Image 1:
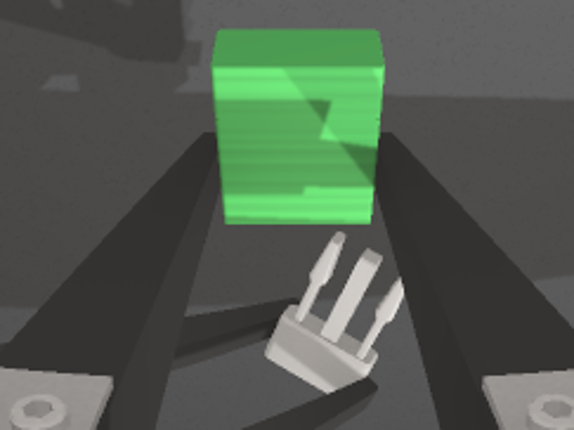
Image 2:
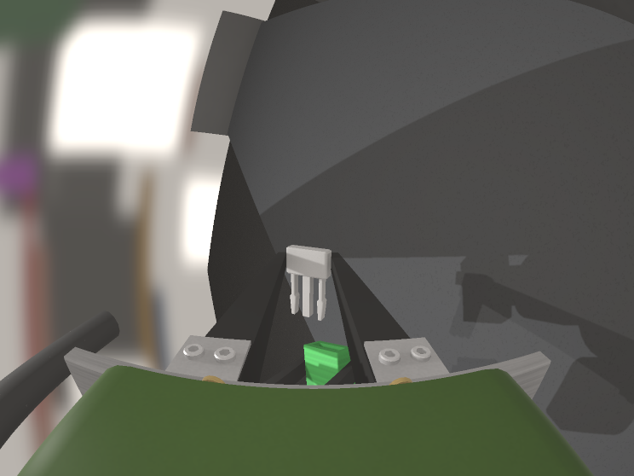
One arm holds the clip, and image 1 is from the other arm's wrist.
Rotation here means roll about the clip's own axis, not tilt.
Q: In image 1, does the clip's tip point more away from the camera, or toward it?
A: Toward
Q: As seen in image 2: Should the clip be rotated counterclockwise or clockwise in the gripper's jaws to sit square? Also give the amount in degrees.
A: Counterclockwise, 26°
